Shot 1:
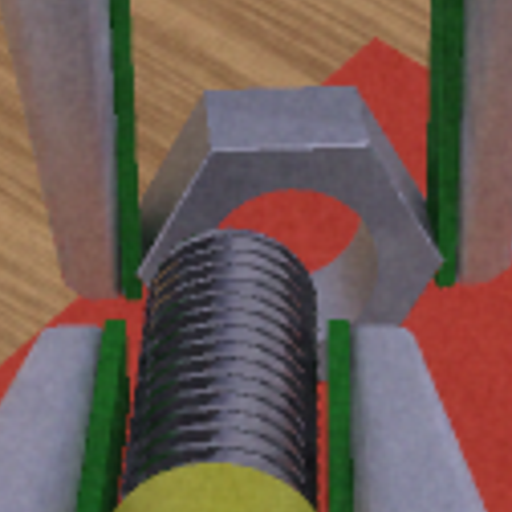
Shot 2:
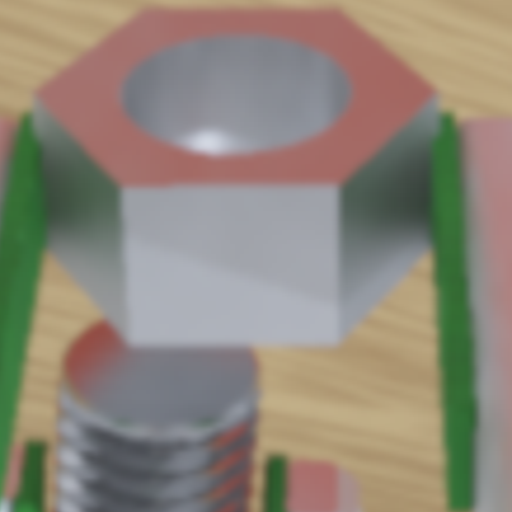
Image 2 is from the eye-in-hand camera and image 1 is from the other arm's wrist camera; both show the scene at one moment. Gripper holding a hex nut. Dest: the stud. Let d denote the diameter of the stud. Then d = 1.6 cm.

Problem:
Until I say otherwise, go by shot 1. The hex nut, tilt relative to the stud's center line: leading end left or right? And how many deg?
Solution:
5° right
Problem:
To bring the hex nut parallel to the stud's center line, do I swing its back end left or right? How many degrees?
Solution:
5° right
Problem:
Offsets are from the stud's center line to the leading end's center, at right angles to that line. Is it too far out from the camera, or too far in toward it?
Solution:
Too far out from the camera, 2.1 mm.
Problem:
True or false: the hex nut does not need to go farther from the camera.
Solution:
True
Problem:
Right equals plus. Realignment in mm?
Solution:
-5.4 mm
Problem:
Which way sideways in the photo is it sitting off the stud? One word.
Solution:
right
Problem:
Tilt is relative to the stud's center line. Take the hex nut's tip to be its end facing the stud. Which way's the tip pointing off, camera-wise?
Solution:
Toward the camera.
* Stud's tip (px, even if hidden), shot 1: [231, 300]
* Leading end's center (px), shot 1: [291, 269]
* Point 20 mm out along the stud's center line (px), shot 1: [238, 197]
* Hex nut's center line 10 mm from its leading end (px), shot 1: [283, 221]
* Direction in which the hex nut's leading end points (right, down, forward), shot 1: [0.09, 0.47, -0.88]
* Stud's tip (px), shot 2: [161, 364]
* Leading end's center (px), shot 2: [240, 247]
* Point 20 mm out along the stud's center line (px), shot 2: [174, 146]
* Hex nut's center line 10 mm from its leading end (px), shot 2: [237, 133]
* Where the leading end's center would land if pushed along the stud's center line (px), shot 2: [232, 350]
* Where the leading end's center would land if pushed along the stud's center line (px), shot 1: [290, 322]
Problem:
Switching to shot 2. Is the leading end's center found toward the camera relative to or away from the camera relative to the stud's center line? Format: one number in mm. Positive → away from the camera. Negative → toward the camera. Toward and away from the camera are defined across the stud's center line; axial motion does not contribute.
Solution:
2.3
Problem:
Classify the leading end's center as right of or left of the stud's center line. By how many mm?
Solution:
5.3 mm right
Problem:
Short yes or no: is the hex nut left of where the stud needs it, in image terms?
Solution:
No
